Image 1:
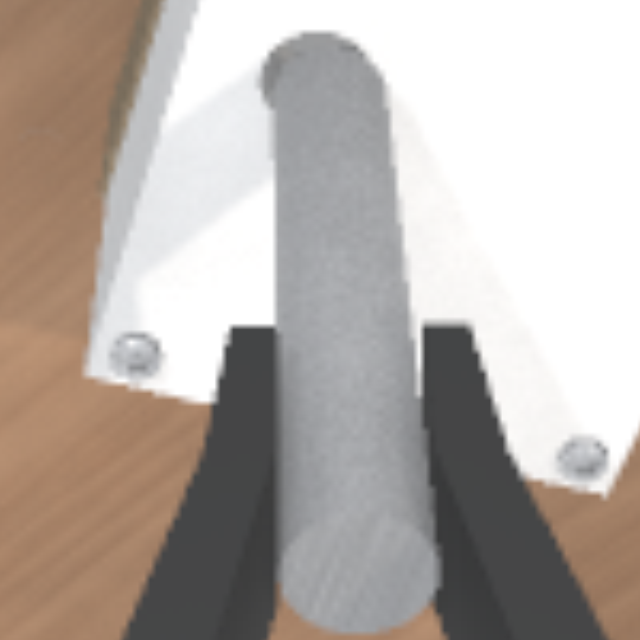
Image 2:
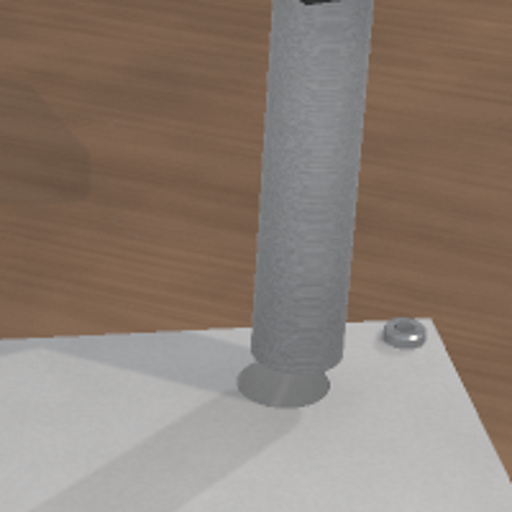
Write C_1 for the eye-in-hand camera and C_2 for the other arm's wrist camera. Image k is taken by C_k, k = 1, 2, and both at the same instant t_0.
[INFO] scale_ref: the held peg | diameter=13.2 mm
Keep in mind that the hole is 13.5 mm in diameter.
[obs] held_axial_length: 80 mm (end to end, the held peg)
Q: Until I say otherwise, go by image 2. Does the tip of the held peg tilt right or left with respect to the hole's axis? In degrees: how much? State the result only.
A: left, 1°
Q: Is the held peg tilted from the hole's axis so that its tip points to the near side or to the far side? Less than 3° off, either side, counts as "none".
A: none
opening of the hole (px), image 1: (316, 81)
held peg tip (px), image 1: (329, 97)
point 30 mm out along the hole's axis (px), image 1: (322, 223)
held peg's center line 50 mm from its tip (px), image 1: (345, 357)
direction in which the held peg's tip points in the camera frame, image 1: [0.00, -0.51, 0.86]
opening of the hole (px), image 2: (283, 382)
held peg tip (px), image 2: (297, 350)
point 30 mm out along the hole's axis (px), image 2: (292, 193)
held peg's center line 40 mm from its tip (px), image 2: (316, 88)
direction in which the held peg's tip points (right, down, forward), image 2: [-0.07, 0.93, 0.36]
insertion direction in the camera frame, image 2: [-0.05, 0.93, 0.36]
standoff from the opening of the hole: 5.8 mm
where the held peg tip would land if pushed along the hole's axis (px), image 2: (295, 385)
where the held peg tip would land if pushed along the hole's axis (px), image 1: (328, 72)
